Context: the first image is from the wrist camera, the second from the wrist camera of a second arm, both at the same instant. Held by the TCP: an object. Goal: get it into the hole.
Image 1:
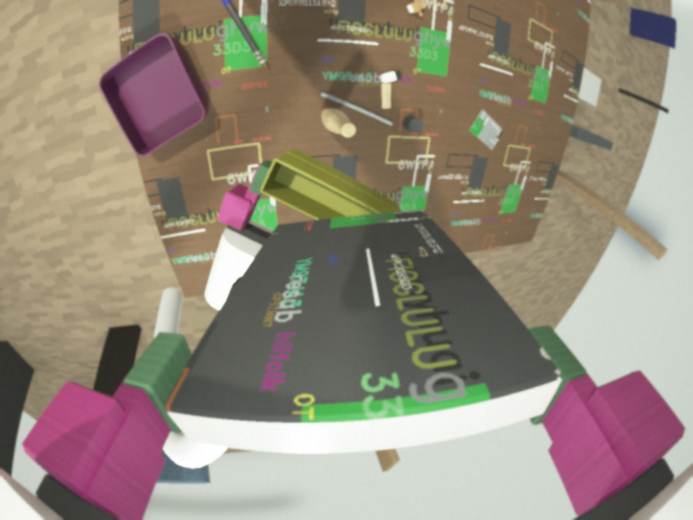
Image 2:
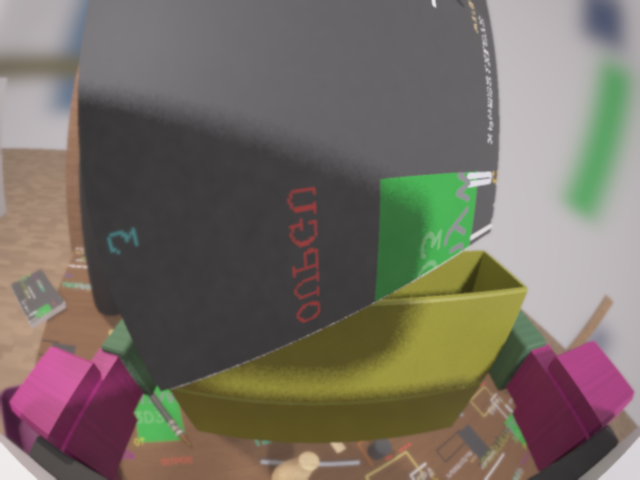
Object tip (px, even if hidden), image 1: (350, 227)
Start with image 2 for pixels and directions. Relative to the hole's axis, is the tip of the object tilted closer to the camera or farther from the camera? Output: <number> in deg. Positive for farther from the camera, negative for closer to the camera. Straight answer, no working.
-2
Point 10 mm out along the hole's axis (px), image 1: (337, 217)
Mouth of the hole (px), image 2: (328, 273)
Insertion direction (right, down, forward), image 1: [-0.01, -0.47, 0.88]
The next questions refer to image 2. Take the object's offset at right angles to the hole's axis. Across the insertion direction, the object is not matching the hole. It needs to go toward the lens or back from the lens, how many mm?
Back from the lens, 2.5 mm.
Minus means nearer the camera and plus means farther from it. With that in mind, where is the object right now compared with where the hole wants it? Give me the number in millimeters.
-2.5 mm
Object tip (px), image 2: (384, 272)
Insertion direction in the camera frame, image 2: [0.00, 0.92, 0.39]
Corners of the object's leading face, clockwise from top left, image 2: (156, 334), (453, 226), (486, 235), (167, 390)
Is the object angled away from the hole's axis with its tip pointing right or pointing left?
Right
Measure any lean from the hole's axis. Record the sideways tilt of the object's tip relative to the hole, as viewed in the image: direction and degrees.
Right, 2°
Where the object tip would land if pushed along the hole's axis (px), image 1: (350, 225)
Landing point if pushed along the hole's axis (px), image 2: (383, 283)
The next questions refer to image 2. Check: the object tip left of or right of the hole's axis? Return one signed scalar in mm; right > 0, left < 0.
10.7
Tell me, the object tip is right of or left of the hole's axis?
Right
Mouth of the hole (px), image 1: (338, 211)
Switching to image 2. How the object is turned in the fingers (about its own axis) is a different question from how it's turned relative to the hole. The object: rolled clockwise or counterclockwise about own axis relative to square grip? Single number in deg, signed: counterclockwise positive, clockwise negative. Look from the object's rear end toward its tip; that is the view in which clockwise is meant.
6
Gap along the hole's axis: 2.4 mm
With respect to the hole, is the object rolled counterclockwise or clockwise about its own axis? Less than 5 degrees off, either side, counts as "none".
Counterclockwise
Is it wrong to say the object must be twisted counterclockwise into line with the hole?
Yes
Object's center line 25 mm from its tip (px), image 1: (351, 244)
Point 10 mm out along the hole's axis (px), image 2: (329, 226)
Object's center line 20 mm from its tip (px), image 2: (389, 161)
